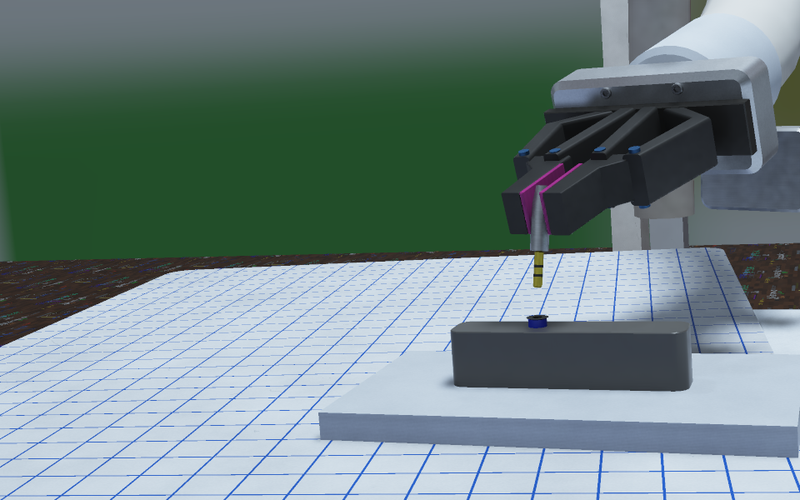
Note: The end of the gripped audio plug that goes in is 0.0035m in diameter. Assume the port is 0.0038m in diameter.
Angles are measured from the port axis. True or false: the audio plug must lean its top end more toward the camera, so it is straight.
True
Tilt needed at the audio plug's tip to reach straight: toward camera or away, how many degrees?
Away, 8.5°
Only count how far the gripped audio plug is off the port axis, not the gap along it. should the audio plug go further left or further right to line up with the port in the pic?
further left
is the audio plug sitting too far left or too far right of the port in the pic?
too far right
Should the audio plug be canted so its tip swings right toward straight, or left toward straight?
Right
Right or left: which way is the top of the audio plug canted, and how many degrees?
Right, 6.0 degrees
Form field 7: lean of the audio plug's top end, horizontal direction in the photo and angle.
Right, 6.0°
